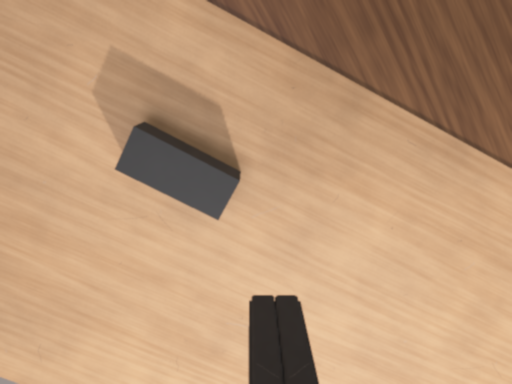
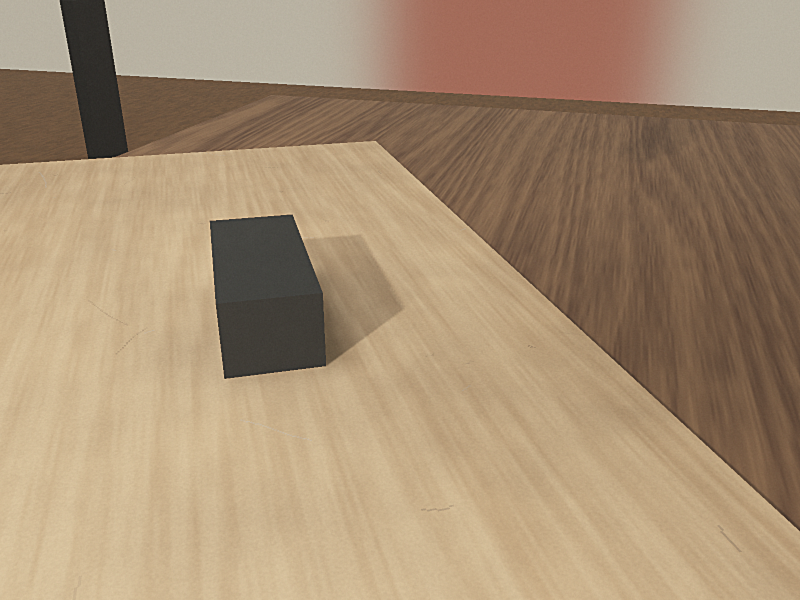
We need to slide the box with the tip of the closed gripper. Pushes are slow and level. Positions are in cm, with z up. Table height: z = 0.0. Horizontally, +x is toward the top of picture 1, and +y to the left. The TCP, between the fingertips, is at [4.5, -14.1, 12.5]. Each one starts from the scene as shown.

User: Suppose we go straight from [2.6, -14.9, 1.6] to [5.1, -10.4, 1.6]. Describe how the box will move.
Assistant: It slides, and turns clockwise by about 10° (seen from above).

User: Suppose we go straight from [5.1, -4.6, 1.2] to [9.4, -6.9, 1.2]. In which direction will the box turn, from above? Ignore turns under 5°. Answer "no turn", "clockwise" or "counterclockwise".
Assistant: clockwise

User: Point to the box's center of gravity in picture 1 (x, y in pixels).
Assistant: [181, 170]

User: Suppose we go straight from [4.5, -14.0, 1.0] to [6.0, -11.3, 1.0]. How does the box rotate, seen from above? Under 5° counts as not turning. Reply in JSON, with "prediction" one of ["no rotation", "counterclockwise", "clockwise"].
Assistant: {"prediction": "no rotation"}

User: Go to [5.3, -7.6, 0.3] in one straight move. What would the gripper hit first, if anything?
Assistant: The box

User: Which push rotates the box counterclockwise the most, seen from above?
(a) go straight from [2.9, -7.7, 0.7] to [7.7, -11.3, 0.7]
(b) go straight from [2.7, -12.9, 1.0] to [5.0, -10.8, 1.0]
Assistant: (a)

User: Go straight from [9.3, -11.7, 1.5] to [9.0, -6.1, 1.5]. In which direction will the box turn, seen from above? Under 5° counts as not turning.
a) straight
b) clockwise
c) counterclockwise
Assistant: c

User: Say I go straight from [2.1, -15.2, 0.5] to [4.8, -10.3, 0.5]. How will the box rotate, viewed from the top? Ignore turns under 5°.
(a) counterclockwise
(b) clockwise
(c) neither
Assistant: b

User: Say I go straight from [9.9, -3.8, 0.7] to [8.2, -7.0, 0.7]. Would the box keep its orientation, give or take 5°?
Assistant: Yes

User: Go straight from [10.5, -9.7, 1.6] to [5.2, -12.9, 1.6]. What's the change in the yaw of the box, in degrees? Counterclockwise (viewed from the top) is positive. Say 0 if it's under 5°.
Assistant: -21

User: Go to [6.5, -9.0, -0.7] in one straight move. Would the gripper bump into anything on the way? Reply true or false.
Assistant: true
